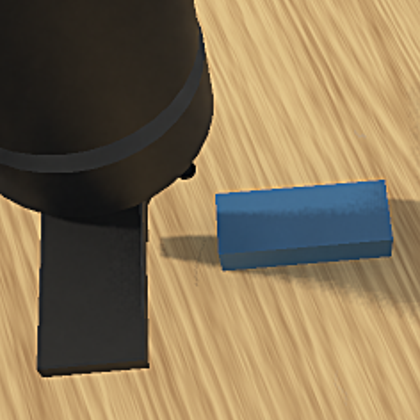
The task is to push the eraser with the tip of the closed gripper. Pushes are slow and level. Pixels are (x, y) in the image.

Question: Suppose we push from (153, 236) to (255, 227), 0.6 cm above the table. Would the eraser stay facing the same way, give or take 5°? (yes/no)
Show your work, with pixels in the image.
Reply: In the image, it goes mostly right.
The center of mass is at (303, 225).
The push's line passes through the center of mass.
Pushing right, through the center of mass, slides it with almost no turn.
Answer: yes
